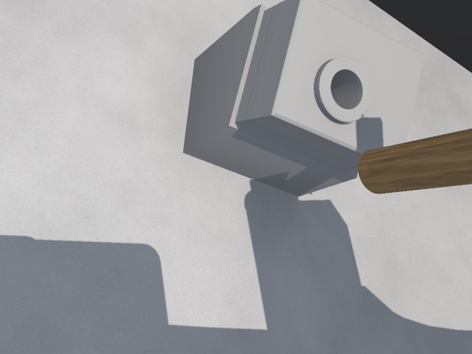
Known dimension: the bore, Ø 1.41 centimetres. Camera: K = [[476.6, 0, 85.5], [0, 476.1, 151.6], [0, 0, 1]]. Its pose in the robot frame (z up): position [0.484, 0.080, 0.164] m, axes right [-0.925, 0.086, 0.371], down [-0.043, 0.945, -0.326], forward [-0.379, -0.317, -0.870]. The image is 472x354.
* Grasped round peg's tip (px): (375, 171)
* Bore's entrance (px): (346, 89)
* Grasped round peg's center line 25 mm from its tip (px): (459, 158)
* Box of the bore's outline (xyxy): [330, 69, 362, 109]
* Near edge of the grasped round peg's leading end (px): (358, 174)
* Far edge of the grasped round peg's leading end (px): (392, 168)
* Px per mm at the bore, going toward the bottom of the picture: 2.9
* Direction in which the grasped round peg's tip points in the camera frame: [-0.29, 0.18, 0.94]
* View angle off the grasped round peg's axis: 49°
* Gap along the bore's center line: 15.9 mm
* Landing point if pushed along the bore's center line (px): (334, 172)
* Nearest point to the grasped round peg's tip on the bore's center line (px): (388, 80)
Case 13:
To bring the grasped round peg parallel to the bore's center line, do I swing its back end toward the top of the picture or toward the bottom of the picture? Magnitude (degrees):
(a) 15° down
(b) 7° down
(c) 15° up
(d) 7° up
b
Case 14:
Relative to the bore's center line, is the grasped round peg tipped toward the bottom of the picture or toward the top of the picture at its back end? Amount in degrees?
Up, 7°
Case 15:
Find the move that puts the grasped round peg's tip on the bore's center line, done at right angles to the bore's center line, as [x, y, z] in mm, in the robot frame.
[-6.0, -27.9, 8.4]
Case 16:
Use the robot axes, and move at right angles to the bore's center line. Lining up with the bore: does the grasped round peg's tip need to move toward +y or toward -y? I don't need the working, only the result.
-y
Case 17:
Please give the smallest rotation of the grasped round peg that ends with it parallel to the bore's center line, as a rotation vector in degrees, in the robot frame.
[-7, 0, 1]
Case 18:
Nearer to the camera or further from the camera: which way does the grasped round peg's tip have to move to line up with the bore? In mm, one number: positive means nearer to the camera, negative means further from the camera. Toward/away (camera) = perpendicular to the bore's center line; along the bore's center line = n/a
-10.3
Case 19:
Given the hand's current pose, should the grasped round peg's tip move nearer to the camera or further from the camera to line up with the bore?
Further
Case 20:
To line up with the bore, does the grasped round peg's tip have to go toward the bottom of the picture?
No
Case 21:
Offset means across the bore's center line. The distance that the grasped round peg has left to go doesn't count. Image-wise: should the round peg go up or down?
Up
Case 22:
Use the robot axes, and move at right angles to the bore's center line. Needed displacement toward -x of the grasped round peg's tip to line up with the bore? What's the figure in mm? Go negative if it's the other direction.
+6.0
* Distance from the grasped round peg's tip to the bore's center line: 29.7 mm
